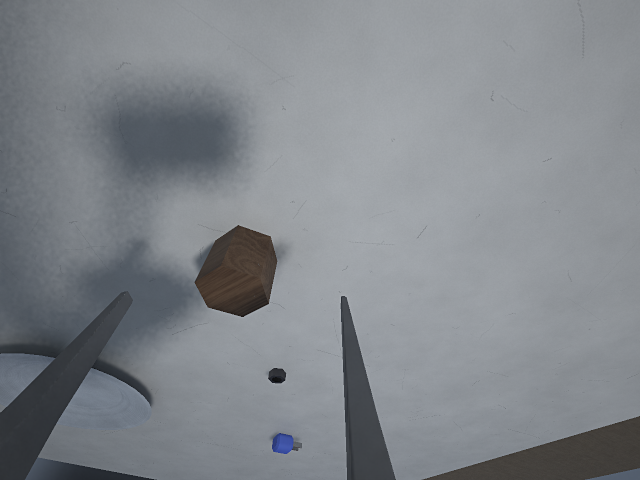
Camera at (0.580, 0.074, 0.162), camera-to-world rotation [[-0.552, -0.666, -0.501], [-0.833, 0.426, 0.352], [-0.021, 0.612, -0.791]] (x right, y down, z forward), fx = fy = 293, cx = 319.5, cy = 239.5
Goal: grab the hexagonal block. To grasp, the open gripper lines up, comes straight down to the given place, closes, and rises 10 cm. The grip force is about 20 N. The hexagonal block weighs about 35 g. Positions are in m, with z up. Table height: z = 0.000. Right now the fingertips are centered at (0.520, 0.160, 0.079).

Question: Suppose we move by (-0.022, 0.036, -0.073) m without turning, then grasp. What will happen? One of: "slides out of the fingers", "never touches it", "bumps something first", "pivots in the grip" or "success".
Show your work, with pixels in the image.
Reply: Open fingertips: (182, 253) and (310, 255)
Their height above the table: 0.005 m
Way in: clear.
The fingers overlap it by 0.035 m from their tips.
Width at the pads: 0.041 m
Once gripped, the pads press on it about 5° from head-on.
Weight: about 35 g
Center of mass: (240, 270), 0.002 m horizontally from the middle of where it's gripped
The pads can hold that.
Answer: success

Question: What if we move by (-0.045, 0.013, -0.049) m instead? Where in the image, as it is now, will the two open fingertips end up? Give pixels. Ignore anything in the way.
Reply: (218, 285) and (356, 288)
